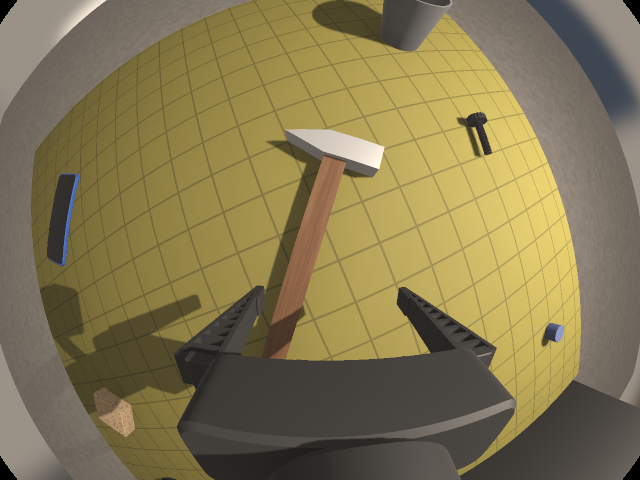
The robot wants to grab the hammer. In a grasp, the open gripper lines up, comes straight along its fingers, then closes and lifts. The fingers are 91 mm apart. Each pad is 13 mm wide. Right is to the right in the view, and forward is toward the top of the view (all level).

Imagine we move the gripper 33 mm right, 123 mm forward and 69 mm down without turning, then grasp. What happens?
It's held firmly, and lifts cleanly.

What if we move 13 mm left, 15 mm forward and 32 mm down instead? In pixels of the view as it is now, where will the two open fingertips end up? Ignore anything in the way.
(257, 269) and (369, 271)

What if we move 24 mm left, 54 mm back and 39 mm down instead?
(249, 346) and (353, 349)
